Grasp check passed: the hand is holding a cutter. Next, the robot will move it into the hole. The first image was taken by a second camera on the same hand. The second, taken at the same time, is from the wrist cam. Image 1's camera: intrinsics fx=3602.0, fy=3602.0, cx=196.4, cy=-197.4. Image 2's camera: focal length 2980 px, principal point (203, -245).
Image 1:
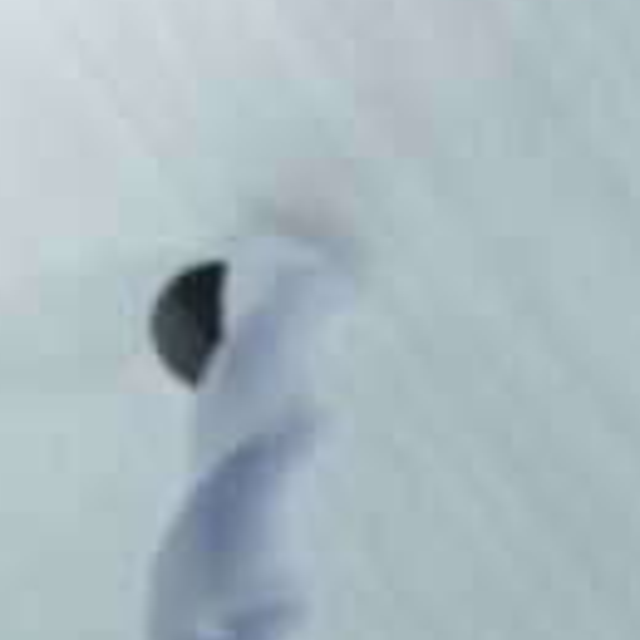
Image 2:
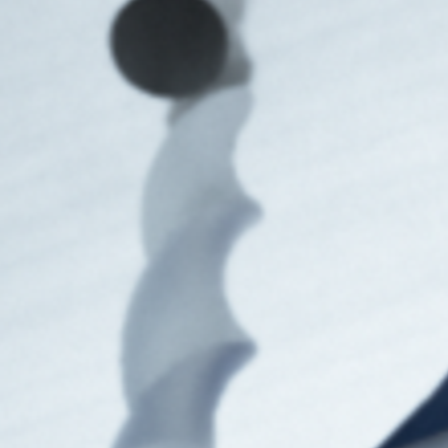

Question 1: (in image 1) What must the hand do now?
Shift the cutter 4 mm left and 4 mm away from the camera. Then push it straight in.
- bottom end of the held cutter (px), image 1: (299, 274)
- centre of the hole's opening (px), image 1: (222, 328)
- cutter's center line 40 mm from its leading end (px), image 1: (234, 608)
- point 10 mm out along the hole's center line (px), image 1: (210, 405)
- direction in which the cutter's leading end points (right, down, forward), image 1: [0.09, -0.22, 0.97]
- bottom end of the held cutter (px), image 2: (210, 128)
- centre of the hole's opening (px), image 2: (168, 42)
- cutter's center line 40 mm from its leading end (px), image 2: (183, 415)
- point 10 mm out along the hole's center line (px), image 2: (155, 100)
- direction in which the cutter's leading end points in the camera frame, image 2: [0.04, -0.24, 0.97]
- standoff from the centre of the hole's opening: 2 mm
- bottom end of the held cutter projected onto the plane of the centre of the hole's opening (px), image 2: (212, 116)
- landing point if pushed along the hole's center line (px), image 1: (300, 260)
